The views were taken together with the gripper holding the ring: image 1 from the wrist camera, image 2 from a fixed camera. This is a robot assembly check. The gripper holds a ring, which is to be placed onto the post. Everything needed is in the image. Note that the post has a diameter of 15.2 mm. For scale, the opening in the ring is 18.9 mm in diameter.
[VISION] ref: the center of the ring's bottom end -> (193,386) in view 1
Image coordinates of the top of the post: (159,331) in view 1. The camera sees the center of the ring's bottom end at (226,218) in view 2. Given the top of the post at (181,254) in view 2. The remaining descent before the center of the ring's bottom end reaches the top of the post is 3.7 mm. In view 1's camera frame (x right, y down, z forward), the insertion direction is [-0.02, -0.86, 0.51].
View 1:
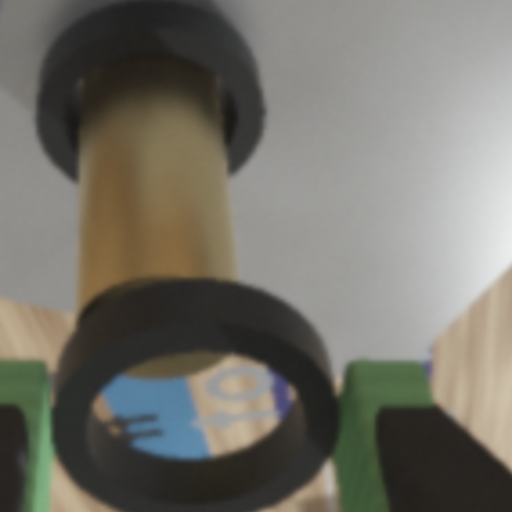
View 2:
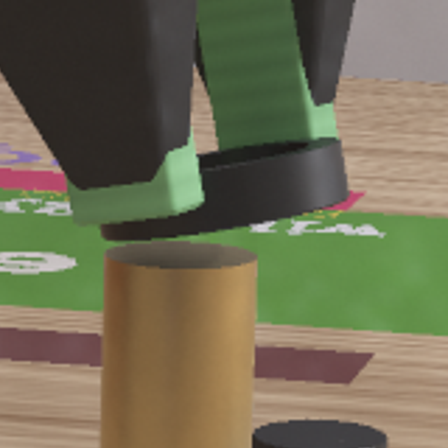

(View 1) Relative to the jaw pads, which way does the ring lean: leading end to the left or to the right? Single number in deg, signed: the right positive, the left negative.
0
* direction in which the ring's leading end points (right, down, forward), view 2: [0.15, 0.98, 0.11]
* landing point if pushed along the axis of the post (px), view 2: (225,253)
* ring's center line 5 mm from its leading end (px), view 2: (218,169)
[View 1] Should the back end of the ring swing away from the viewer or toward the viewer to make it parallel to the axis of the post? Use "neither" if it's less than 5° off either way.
away
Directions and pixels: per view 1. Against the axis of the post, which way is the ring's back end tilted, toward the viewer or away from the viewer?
toward
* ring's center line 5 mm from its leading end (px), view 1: (195,426)
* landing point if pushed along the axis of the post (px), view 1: (191,354)
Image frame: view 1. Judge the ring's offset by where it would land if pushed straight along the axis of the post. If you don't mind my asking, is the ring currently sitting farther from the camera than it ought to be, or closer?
farther
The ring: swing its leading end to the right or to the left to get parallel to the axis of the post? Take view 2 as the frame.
left
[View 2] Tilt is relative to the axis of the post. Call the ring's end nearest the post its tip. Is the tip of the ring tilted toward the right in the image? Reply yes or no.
yes
